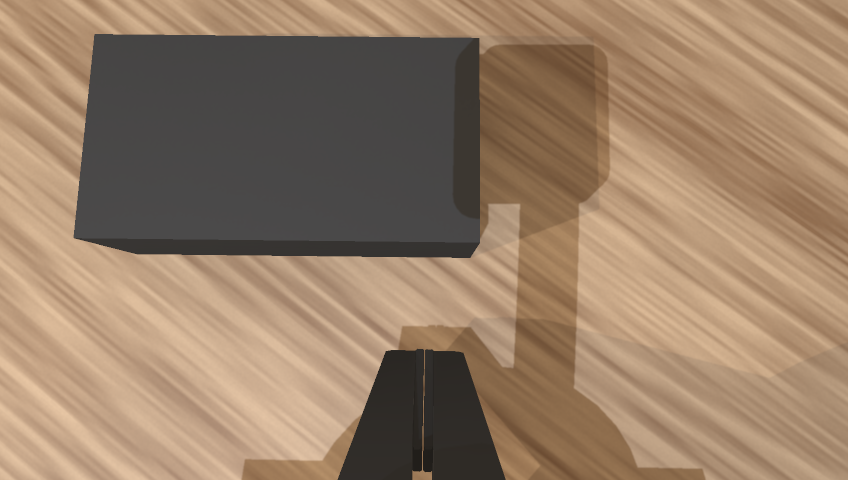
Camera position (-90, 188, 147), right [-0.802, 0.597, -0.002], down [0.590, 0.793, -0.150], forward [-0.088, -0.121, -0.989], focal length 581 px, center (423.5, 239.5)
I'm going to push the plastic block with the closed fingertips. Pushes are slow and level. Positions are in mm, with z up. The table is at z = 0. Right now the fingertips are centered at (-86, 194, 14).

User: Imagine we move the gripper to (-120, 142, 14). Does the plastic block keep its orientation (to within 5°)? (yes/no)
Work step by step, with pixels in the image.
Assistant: The push goes from (424, 360) to (412, 97).
In the image, it goes mostly up.
The center of mass is at (295, 153).
The push's line passes right of the center of mass.
Pushing up, right of the center of mass, turns it counterclockwise.
Answer: no

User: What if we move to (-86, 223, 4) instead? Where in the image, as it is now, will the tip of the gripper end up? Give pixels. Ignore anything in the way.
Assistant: (498, 460)
